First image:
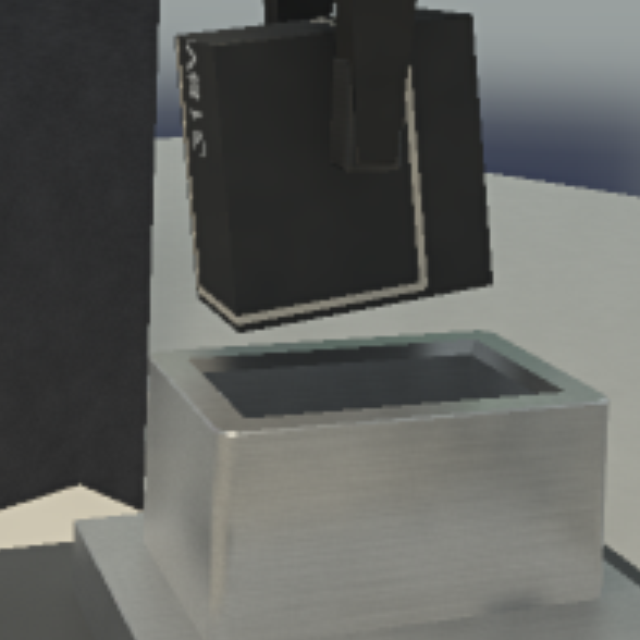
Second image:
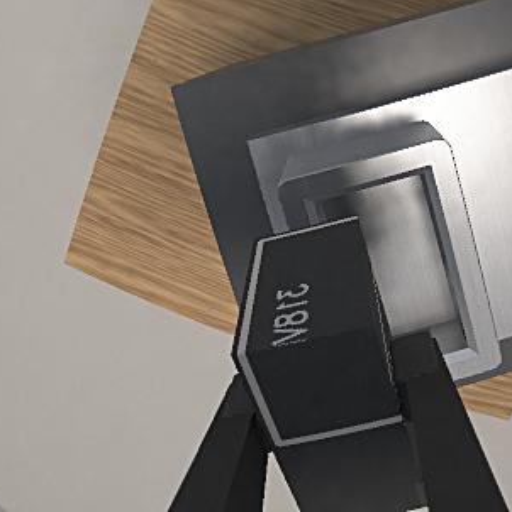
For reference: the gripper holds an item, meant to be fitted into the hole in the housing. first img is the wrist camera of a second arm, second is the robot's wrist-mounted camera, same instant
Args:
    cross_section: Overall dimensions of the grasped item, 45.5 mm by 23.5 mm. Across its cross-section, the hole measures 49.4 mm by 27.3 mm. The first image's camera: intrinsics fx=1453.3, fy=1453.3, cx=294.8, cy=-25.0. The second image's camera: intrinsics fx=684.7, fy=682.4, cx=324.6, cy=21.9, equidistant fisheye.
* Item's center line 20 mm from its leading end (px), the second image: (334, 359)
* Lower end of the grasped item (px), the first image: (343, 292)
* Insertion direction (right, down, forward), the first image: [-0.03, 1.00, 0.02]
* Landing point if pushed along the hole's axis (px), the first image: (341, 348)

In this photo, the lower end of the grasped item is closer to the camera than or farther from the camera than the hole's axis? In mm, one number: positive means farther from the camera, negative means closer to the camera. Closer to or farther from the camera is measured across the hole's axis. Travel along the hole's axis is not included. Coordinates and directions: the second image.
+1.7

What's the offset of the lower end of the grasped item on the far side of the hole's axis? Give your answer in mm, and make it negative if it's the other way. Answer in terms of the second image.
+1.7
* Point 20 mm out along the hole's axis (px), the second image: (402, 315)
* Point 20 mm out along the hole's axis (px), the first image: (376, 251)
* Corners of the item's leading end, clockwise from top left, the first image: (197, 299), (433, 256), (493, 285), (238, 334)
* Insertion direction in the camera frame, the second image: [0.02, 0.00, 1.00]
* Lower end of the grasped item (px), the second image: (332, 310)
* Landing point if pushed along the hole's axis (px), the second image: (332, 295)

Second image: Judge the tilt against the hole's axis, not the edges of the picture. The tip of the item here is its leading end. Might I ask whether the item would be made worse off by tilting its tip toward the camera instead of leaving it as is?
Yes
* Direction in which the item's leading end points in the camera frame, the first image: [0.08, 0.99, 0.06]
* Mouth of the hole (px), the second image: (395, 282)

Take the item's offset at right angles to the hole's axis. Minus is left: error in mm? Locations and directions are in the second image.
-15.4 mm
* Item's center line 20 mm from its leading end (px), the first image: (334, 177)
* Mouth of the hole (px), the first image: (371, 374)
